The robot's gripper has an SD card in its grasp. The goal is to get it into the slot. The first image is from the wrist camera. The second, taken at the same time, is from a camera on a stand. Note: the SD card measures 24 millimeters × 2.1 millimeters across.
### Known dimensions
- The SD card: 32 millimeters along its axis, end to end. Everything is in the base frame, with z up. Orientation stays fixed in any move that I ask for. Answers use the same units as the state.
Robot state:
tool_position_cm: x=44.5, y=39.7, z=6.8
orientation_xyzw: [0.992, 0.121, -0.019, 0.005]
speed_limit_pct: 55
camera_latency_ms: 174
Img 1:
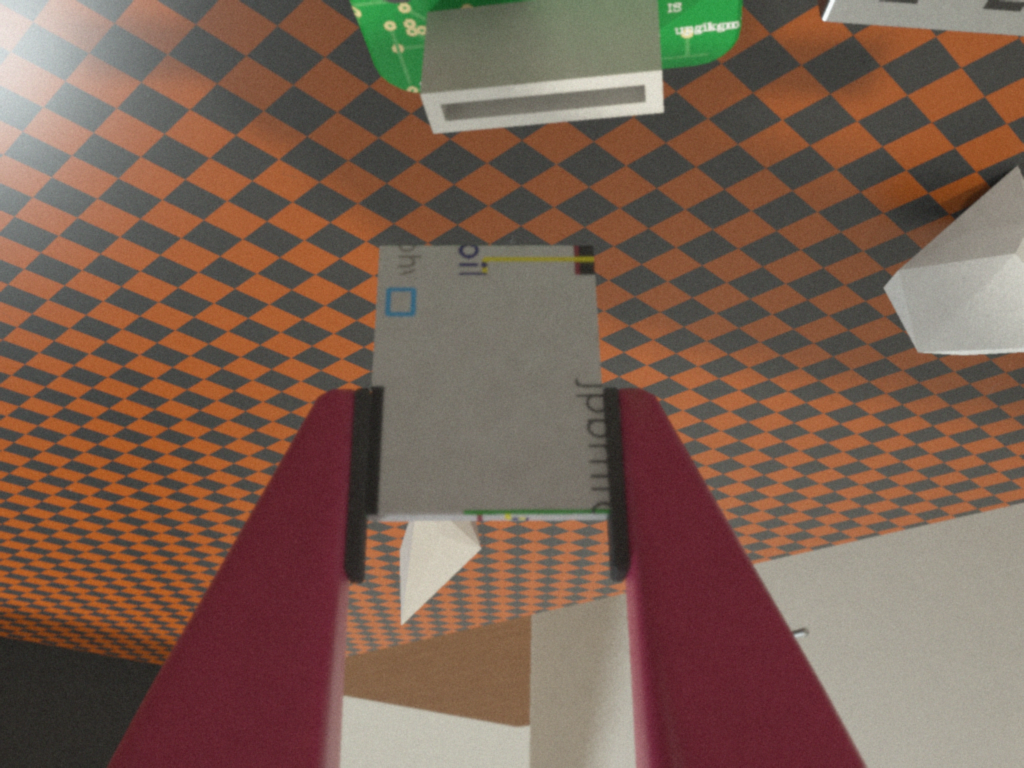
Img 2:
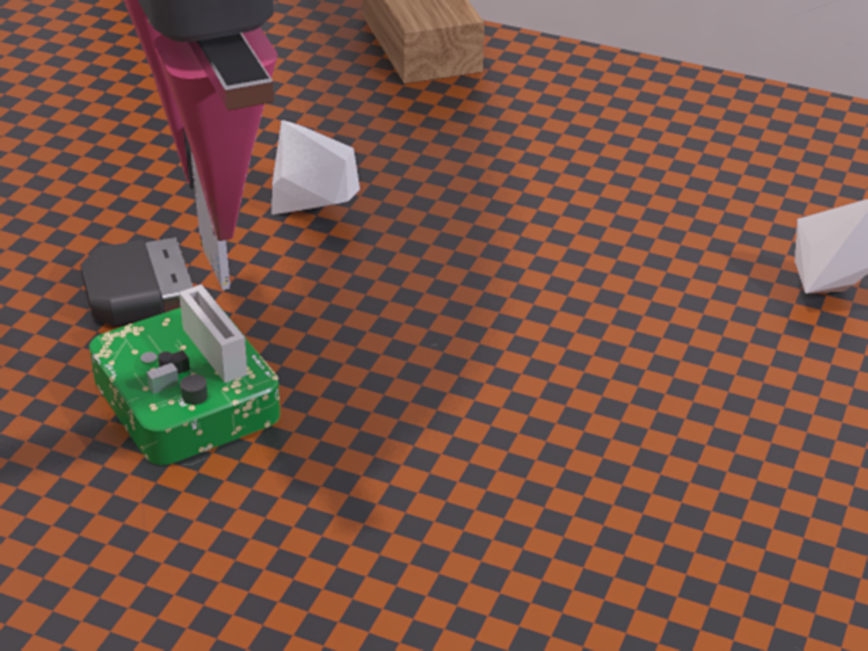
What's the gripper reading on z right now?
6.8

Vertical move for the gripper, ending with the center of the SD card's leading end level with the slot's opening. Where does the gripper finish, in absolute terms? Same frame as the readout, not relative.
x=44.5, y=39.7, z=4.7
